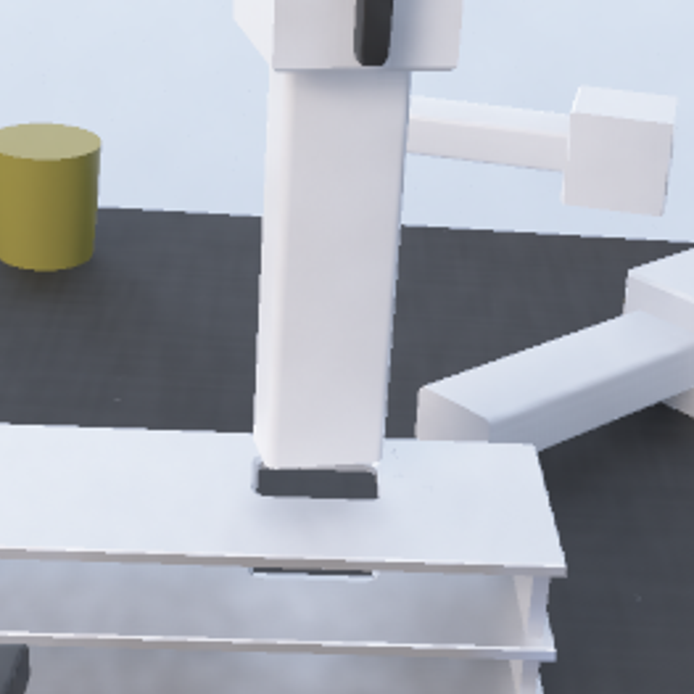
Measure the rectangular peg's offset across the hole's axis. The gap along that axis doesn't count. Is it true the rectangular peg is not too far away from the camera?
Yes

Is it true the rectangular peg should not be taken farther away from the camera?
No

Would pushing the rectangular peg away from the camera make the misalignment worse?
No

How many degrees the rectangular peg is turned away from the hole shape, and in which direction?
13° counterclockwise

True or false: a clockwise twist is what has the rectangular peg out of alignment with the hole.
False

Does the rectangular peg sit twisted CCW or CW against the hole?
It sits twisted 13° CCW.
